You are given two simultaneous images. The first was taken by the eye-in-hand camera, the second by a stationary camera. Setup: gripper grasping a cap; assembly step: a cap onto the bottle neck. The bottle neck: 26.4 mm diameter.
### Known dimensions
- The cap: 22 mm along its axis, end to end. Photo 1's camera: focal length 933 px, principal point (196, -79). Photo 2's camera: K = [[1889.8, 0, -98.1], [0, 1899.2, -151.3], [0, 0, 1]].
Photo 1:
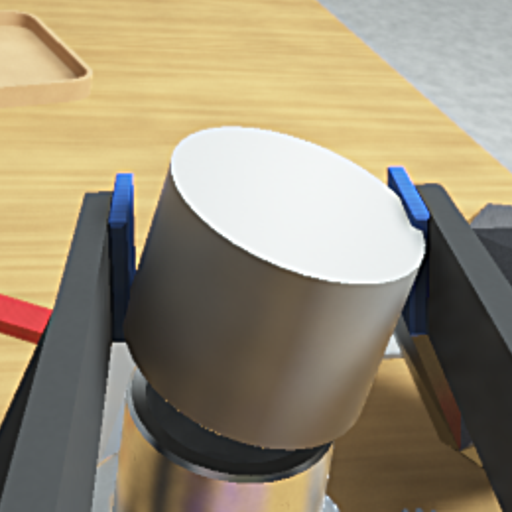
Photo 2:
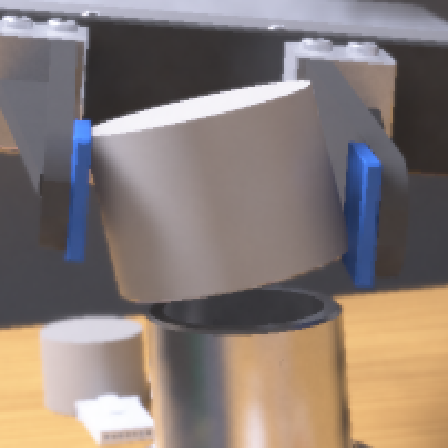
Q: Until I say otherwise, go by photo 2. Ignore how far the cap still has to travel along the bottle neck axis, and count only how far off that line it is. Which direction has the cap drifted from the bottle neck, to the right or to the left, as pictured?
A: It has drifted to the left.

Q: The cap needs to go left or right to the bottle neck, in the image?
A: Right

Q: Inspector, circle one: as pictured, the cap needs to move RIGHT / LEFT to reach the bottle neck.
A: Right

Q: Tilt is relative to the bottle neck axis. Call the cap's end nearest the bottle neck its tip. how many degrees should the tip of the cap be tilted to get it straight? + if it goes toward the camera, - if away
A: -2.2°

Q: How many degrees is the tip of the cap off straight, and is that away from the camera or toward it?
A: 2.2°, toward the camera

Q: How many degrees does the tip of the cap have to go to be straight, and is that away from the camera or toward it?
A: 2.2°, away from the camera

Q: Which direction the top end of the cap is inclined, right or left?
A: It is inclined to the left.

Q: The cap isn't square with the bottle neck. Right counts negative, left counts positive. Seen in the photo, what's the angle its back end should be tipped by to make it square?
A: -9.7°

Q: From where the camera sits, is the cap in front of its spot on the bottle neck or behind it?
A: in front

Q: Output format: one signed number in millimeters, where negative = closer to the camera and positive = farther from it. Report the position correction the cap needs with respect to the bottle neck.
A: 2.1
